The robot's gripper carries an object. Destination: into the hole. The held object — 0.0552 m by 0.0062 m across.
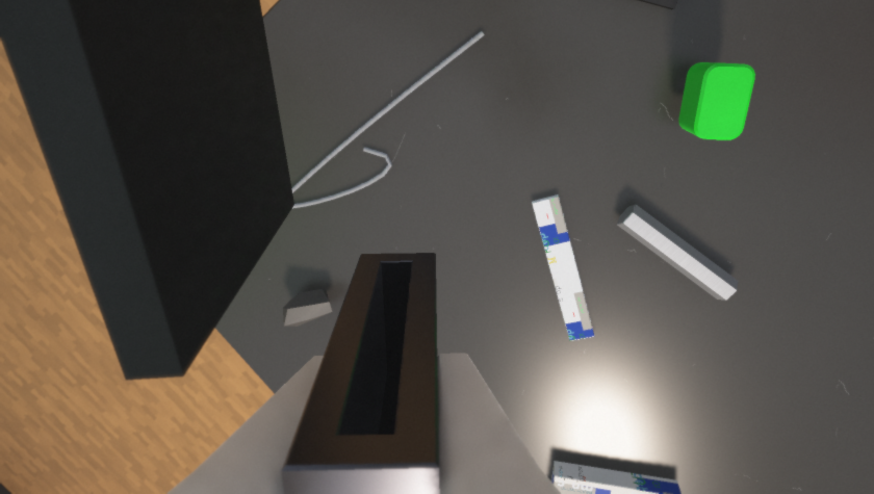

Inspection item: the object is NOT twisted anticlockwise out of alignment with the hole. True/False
False

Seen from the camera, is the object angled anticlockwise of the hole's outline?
Yes

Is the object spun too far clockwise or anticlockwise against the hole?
anticlockwise

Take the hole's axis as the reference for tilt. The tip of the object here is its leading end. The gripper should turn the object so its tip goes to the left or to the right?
So the tip goes to the left.

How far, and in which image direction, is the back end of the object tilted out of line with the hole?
3° to the left

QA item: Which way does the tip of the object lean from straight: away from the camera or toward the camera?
The tip leans 3° away from the camera.

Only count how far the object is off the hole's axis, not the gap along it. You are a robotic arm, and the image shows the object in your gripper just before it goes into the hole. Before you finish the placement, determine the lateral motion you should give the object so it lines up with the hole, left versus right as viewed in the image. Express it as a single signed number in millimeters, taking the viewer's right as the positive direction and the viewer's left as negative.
+22.6 mm

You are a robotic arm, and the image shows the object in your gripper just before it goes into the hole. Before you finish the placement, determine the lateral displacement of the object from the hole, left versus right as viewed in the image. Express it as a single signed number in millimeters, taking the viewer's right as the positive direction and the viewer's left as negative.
-22.6 mm
